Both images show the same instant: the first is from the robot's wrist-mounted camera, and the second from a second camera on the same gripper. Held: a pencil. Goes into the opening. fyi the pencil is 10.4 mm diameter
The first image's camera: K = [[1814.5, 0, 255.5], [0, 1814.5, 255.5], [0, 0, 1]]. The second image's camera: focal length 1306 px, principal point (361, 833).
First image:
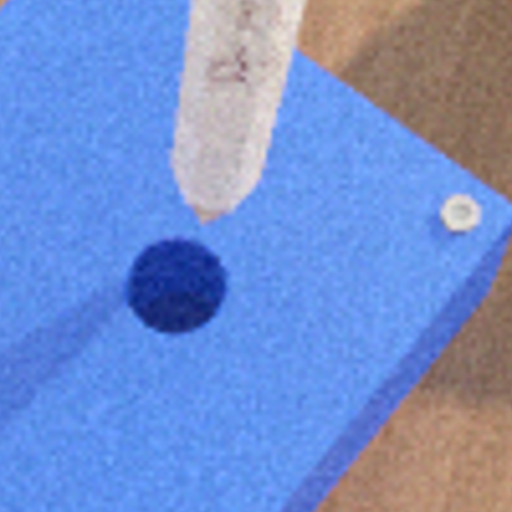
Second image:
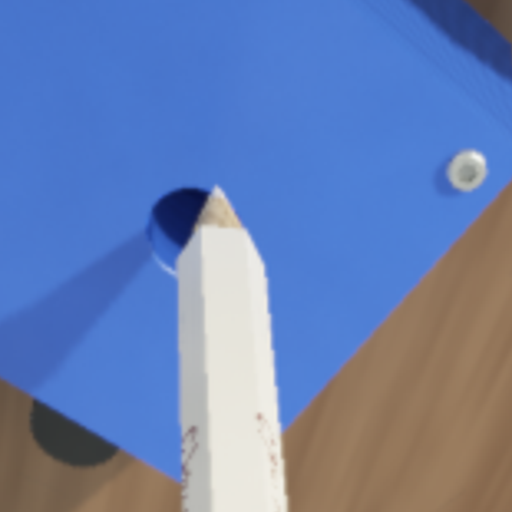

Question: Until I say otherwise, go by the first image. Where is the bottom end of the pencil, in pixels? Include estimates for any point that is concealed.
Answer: (205, 222)

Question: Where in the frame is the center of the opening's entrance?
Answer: (175, 285)

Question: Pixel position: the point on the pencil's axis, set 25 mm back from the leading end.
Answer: (220, 142)

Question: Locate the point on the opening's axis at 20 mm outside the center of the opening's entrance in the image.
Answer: (167, 228)

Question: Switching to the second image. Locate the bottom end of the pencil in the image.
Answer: (216, 191)

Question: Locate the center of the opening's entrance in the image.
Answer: (194, 235)

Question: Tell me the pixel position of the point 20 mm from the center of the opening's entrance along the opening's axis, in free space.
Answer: (182, 324)

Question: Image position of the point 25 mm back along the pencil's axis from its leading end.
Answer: (223, 304)

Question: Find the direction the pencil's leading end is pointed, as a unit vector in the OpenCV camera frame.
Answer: [-0.09, -0.81, 0.58]

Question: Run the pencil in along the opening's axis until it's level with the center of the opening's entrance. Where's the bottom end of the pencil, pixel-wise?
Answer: (218, 180)

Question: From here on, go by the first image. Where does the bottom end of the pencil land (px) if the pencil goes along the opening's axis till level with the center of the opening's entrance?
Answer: (206, 229)

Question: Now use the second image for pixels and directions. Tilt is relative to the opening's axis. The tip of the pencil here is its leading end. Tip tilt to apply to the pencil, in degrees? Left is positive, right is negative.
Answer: -5°

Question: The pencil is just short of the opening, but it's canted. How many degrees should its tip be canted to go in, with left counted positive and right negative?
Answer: -5°

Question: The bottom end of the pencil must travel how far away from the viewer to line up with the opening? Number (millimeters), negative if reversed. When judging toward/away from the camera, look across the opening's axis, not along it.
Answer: 8.1

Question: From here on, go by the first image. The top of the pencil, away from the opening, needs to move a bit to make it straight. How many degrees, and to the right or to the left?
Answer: 5° to the left
